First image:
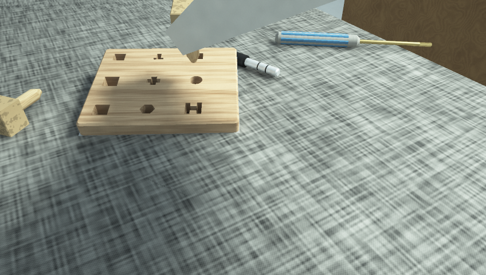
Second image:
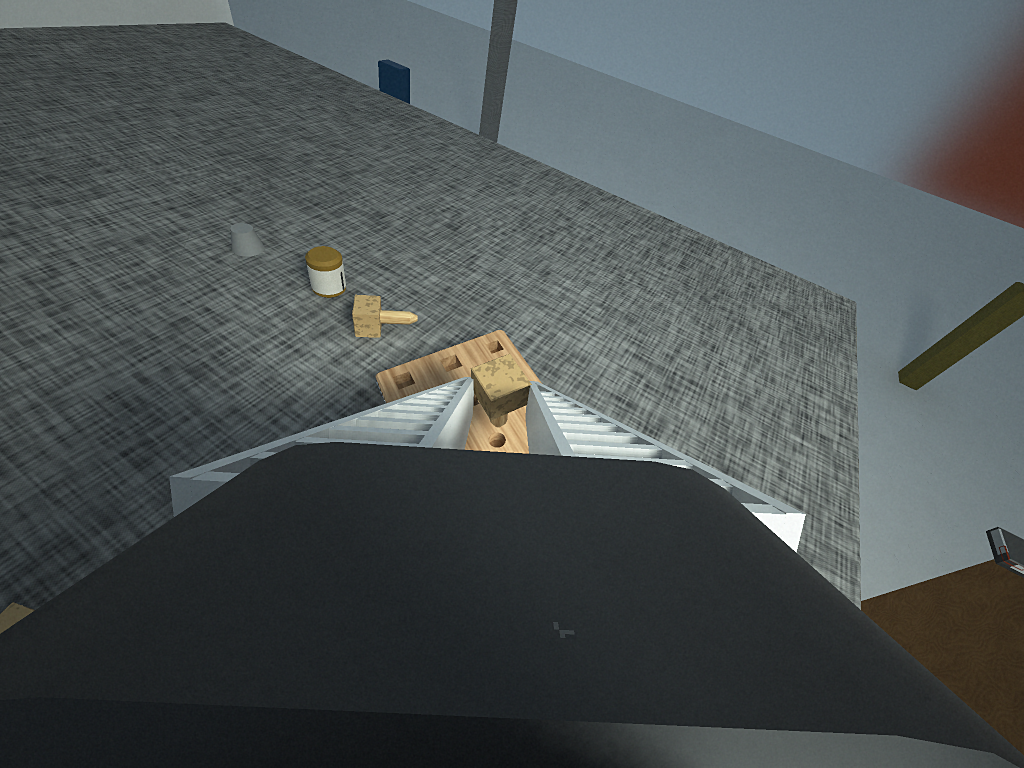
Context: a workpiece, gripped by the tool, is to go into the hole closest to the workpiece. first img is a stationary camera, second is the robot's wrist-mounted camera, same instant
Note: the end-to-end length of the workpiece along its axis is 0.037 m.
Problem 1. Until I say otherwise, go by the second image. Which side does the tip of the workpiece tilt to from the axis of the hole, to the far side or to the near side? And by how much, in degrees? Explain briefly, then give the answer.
Tip at [498, 424]
30 mm back along its center line: [500, 386]
If it were straight, that would be at [500, 386]
The difference has a component of 0.0 px to the near side
At about 1.95 px/mm, that's 0.0 / 1.95 = 0.0 mm
Its back end leans asin(0.0 / 30) = 0° that way
Answer: 0 degrees
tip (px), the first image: [193, 61]
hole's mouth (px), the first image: [195, 80]
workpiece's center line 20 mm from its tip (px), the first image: [190, 33]
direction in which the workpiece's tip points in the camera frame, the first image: [-0.01, 0.69, 0.72]
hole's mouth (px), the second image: [497, 439]
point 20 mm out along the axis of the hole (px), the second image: [498, 418]
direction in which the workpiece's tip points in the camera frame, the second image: [-0.06, 0.60, 0.80]
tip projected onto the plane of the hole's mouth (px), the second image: [497, 439]
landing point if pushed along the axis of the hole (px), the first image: [195, 79]

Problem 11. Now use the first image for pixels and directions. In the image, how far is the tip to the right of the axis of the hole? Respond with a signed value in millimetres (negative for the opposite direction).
0.0
